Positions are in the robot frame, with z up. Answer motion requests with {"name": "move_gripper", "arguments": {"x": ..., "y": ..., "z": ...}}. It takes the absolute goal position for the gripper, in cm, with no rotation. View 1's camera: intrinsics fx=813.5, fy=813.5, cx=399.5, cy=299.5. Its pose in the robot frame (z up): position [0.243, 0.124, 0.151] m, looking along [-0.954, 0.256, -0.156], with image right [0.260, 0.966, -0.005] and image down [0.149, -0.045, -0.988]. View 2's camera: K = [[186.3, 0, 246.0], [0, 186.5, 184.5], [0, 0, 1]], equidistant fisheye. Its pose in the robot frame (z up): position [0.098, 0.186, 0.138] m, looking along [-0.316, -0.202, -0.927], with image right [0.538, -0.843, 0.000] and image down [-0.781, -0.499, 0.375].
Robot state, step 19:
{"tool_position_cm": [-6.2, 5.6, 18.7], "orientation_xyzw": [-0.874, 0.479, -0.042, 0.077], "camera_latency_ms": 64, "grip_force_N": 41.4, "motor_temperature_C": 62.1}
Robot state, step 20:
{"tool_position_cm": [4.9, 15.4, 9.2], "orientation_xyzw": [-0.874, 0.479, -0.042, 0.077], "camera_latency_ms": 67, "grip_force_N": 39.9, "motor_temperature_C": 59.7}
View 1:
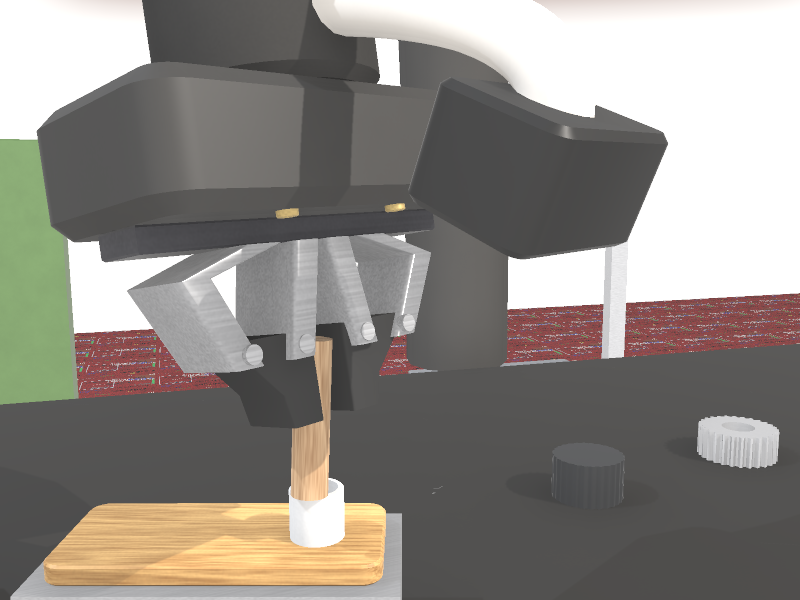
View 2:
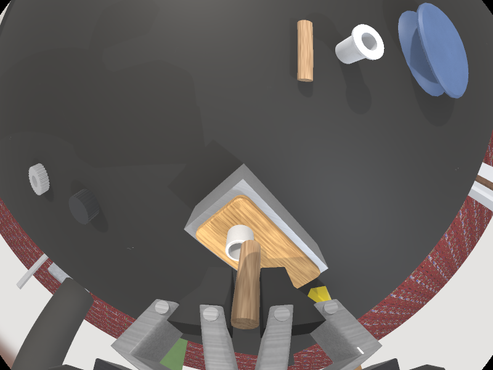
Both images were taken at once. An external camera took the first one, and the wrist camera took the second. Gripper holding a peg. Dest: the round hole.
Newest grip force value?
39.9 N
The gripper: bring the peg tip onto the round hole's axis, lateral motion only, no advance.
{"name": "move_gripper", "arguments": {"x": 4.3, "y": 15.7, "z": 9.2}}
